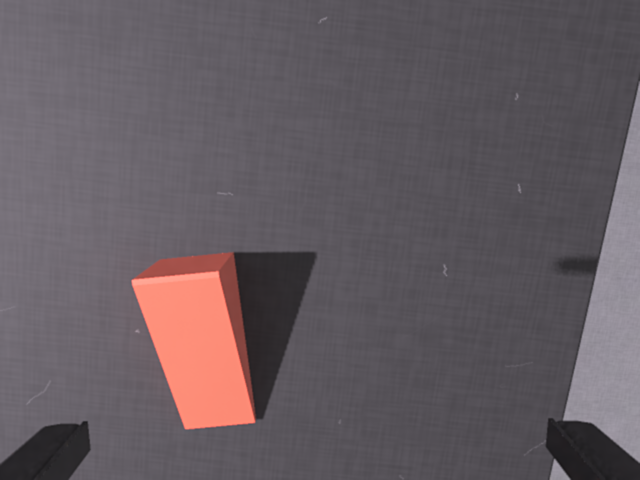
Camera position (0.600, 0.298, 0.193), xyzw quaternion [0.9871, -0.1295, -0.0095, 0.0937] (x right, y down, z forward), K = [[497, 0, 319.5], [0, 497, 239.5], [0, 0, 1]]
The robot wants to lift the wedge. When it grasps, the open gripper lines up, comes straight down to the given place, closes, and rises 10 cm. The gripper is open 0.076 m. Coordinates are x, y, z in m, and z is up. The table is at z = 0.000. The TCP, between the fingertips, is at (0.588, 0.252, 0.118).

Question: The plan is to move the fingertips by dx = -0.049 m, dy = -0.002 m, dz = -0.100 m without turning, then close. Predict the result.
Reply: It's held firmly, and lifts cleanly.

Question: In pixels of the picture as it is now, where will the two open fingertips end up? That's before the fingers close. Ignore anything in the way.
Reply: (88, 315) and (294, 314)

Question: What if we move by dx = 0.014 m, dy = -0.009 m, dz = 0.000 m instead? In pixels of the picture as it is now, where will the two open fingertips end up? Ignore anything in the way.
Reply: (183, 461) and (634, 457)

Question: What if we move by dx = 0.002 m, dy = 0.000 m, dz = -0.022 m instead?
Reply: (144, 373) and (507, 371)

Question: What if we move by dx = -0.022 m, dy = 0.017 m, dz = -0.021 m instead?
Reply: (6, 327) and (381, 325)

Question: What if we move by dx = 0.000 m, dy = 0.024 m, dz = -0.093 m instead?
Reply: (187, 216) and (410, 215)

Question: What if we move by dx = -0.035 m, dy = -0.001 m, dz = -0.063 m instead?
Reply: (75, 343) and (333, 342)

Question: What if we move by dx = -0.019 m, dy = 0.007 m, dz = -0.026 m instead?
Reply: (47, 360) and (398, 358)

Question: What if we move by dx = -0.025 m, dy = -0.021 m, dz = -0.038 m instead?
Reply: (90, 445) and (394, 443)
